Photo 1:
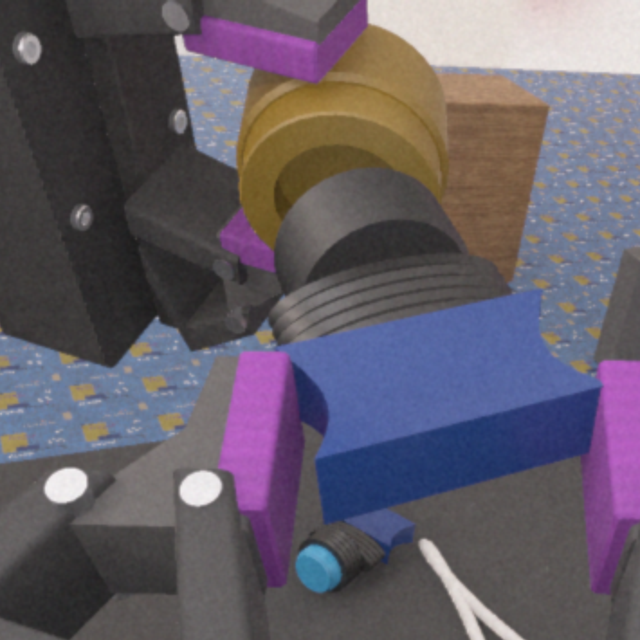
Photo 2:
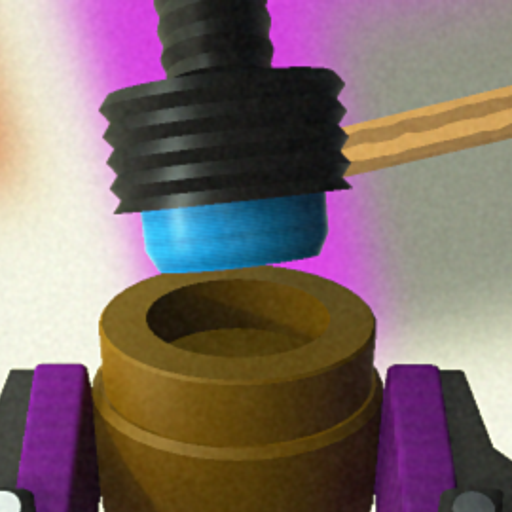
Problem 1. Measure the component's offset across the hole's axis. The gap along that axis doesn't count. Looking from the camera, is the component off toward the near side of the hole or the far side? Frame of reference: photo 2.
Far side
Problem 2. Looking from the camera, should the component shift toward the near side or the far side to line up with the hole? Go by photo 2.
Near side
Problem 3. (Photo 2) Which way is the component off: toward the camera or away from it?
Away from the camera, 1.8 mm.
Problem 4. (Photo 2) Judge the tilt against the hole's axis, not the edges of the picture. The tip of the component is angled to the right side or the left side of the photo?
It is angled to the right side.
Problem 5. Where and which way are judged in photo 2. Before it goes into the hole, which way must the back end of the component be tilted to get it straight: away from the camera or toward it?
The back end must be tilted 18° toward the camera.
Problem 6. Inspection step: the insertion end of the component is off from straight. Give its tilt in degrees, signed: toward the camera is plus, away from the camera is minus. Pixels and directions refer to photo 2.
18°
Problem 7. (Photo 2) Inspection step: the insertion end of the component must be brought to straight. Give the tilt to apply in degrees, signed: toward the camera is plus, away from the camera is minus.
-18°
